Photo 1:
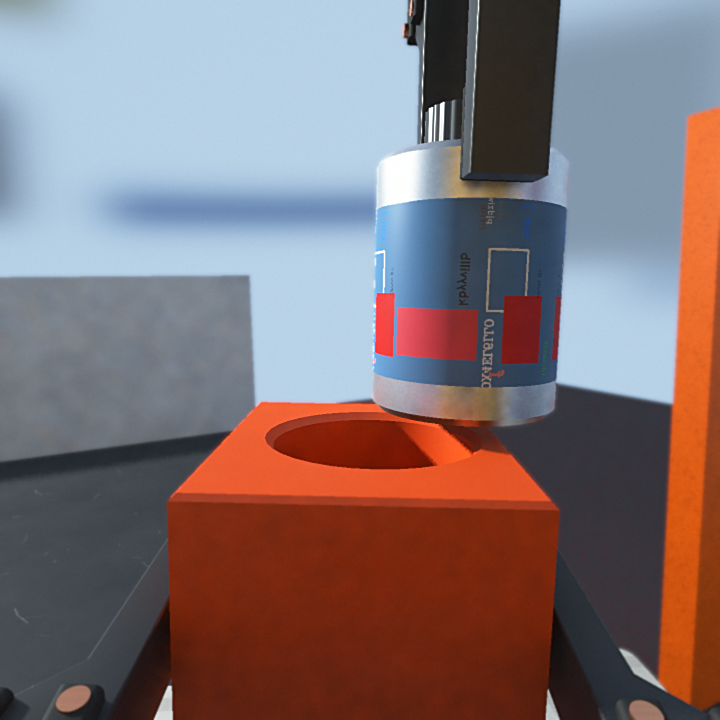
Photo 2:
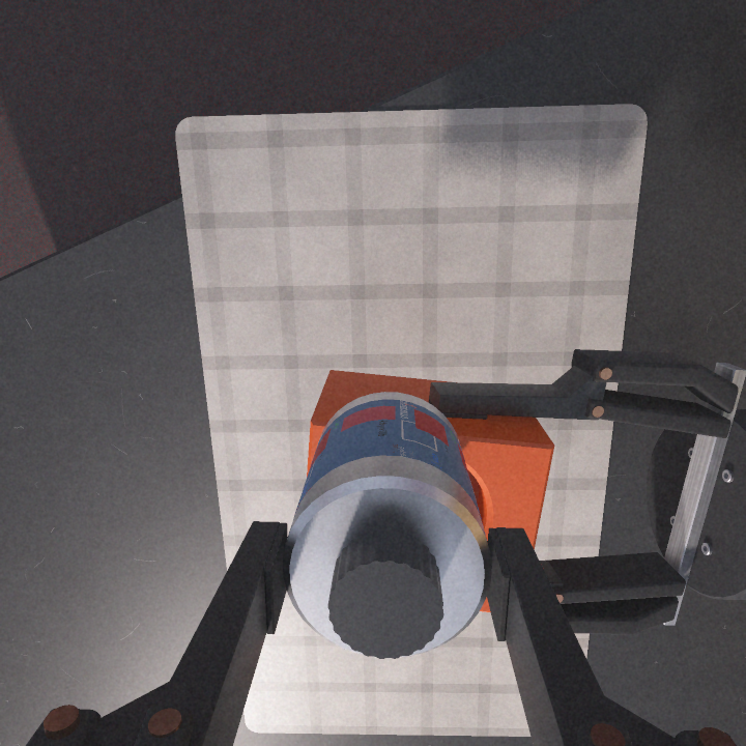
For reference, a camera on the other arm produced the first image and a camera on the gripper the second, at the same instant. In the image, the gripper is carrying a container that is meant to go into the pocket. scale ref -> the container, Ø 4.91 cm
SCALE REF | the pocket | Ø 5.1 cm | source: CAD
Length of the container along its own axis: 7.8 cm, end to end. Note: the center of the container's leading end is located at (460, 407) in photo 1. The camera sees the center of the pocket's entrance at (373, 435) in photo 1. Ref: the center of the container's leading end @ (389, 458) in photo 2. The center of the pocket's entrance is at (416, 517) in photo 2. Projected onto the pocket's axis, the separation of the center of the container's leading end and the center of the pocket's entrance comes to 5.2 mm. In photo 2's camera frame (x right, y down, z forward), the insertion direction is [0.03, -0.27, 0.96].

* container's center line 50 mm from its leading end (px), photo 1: (468, 222)
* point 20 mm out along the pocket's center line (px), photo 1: (375, 357)
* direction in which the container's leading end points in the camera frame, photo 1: [-0.02, 0.99, 0.12]
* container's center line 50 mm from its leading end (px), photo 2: (387, 539)
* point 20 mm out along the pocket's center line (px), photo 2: (419, 549)
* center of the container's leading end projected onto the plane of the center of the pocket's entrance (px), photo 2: (389, 452)
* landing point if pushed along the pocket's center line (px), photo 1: (459, 425)
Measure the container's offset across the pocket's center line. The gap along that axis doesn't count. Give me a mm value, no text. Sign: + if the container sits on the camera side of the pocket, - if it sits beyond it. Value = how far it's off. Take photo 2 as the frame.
25.6
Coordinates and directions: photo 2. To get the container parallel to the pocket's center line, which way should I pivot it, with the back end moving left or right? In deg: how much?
0°
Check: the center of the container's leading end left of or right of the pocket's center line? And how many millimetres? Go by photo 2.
left, 8.9 mm
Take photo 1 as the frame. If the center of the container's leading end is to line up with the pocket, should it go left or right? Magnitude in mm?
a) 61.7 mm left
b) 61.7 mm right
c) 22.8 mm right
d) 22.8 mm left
d
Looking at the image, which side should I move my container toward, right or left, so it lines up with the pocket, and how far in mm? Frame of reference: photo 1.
Left, 22.8 mm
